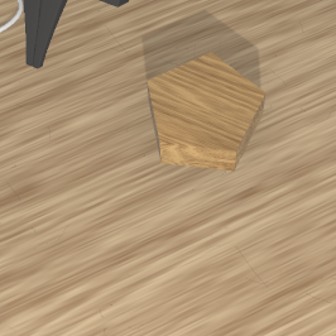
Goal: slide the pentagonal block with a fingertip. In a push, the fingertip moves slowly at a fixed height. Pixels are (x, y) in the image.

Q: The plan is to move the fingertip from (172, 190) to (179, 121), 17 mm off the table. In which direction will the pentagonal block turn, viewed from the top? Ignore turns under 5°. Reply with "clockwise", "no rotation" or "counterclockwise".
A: clockwise
